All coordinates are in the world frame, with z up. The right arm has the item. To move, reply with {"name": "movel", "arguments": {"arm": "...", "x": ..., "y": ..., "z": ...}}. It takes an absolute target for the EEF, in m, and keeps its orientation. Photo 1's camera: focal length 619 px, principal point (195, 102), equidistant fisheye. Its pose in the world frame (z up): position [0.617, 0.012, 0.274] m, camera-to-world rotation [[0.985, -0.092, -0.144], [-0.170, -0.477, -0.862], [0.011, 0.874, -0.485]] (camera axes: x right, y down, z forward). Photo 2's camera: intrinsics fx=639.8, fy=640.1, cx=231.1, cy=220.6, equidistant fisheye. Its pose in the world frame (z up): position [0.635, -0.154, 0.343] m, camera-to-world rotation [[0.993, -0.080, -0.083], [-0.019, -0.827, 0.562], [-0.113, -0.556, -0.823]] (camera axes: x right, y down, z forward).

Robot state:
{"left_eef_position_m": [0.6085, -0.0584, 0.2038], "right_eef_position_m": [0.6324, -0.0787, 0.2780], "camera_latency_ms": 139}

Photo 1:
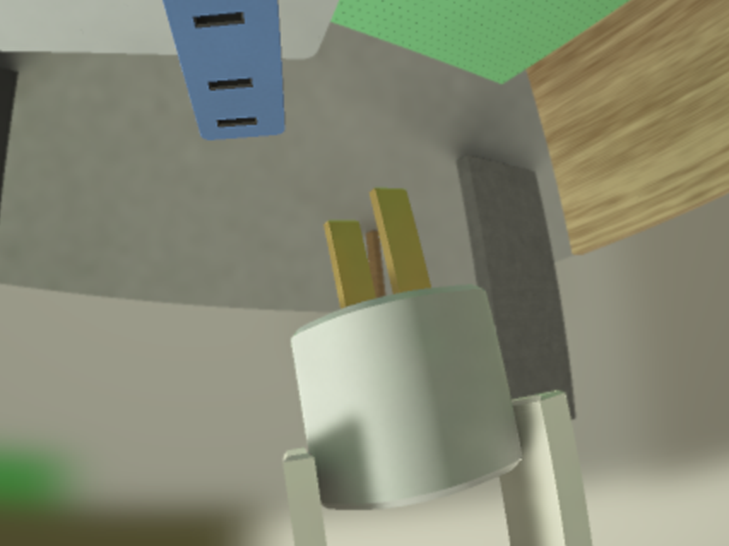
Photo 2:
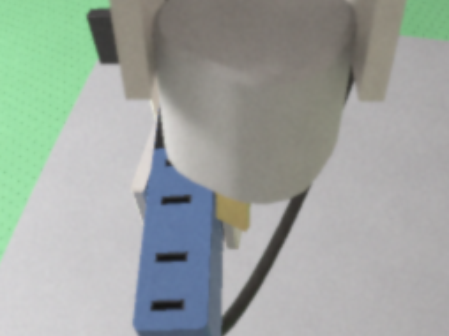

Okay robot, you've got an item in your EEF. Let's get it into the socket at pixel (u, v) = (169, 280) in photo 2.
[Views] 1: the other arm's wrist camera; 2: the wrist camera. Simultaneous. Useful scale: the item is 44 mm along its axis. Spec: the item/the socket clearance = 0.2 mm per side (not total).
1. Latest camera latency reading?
139 ms
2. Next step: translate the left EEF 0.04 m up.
{"name": "movel", "arguments": {"arm": "left", "x": 0.6085, "y": -0.0584, "z": 0.2438}}
